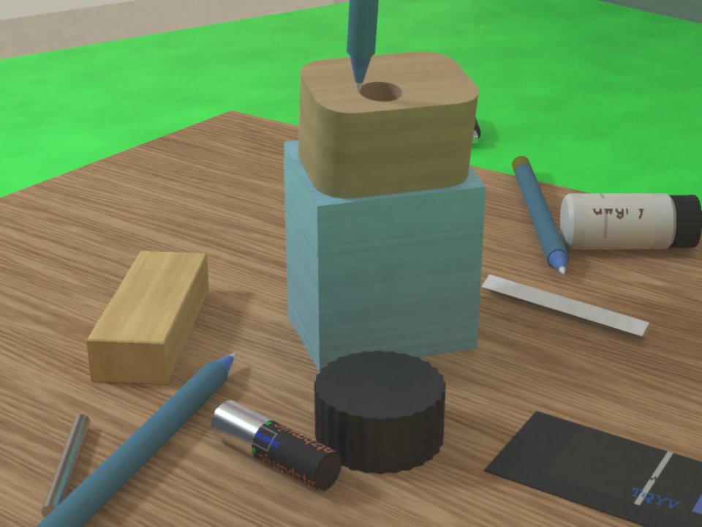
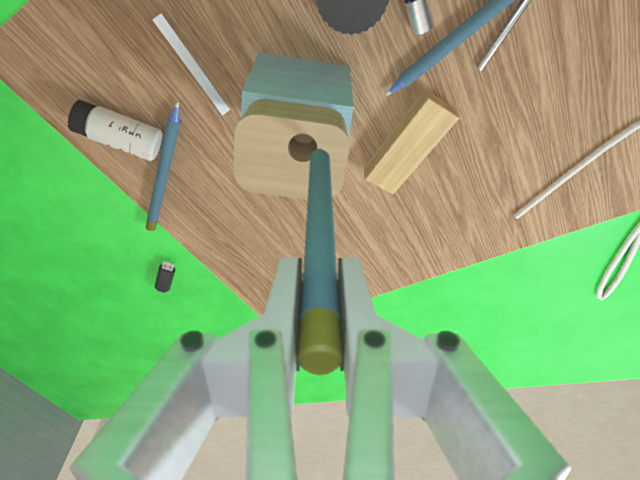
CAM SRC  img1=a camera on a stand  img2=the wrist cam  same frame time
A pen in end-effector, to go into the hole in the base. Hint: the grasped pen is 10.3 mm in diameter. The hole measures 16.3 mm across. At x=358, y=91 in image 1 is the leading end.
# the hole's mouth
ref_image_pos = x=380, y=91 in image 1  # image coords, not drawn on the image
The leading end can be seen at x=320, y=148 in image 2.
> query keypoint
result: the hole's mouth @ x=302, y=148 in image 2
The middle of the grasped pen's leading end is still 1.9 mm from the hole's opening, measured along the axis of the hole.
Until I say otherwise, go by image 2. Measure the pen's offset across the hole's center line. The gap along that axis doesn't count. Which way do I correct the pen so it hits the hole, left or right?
left
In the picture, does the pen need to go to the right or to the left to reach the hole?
It needs to go to the left.
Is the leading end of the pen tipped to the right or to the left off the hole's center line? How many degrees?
0.0°
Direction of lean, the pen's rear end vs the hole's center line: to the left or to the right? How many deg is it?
0.0°
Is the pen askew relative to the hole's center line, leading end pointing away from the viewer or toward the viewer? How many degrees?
0.0°
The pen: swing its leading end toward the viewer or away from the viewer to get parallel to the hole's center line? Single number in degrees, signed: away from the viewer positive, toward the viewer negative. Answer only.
0.0
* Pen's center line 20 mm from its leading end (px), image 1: x=361, y=40
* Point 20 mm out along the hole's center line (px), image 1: x=384, y=41
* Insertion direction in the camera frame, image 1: [-0.05, 0.82, 0.57]
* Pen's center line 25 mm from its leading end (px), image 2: x=320, y=165
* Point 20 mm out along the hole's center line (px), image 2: x=301, y=161
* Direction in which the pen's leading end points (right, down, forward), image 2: [0.00, -0.54, 0.84]
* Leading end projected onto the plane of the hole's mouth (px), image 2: x=320, y=147
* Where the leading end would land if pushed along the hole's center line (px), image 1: x=358, y=95
